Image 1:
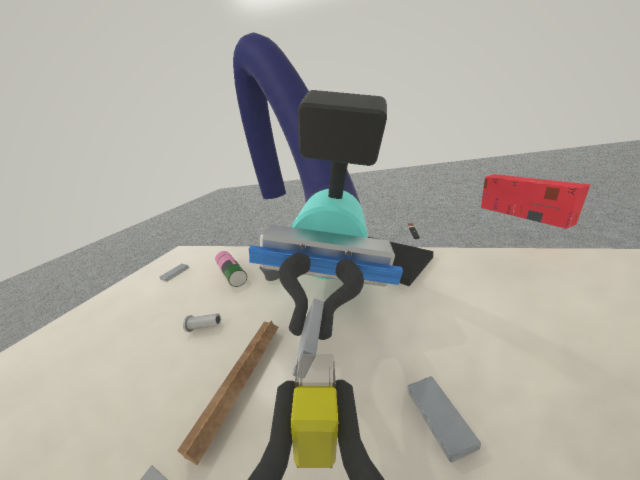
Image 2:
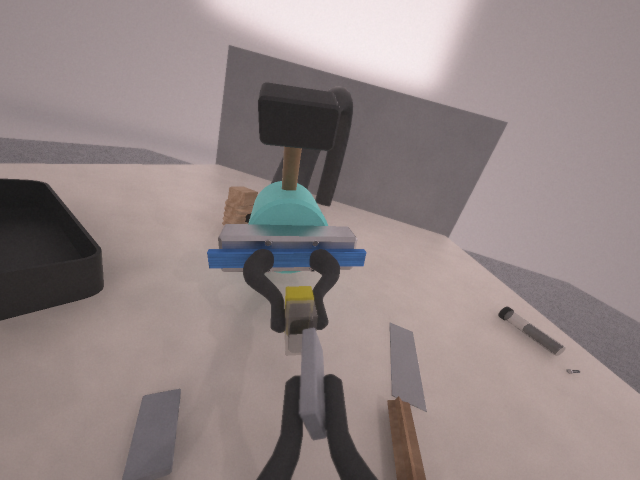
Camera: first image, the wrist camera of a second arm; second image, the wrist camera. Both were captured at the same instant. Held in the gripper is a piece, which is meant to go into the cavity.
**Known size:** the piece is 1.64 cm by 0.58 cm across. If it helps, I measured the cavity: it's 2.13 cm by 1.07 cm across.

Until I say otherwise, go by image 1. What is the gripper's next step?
Tilt the piece's rear end 7° to the left, pivoting on its leading end. Twist it 19° clockwise, as seen from its rear end. Shift the piece 0.0052 m to the right. Then guide it straight in.
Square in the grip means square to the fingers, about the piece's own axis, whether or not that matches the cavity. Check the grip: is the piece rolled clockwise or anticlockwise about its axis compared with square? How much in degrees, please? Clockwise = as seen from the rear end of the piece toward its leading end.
Anticlockwise, 13°
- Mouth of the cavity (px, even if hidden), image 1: [315, 375]
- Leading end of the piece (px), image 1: [303, 366]
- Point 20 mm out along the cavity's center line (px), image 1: [316, 335]
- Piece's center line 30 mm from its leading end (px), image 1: [313, 315]
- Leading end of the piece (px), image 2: [313, 340]
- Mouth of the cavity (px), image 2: [300, 336]
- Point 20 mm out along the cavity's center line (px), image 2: [305, 378]
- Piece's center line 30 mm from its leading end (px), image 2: [313, 414]
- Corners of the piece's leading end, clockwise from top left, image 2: [304, 329], [313, 327], [321, 350], [312, 352]
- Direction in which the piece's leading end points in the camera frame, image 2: [-0.04, -0.43, 0.90]
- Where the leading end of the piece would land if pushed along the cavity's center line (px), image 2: [312, 334]
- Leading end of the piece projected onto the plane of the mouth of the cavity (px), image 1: [302, 373]
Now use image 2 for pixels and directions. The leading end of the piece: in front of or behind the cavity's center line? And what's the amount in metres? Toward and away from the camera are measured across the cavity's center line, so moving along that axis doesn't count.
In front, 0.0002 m
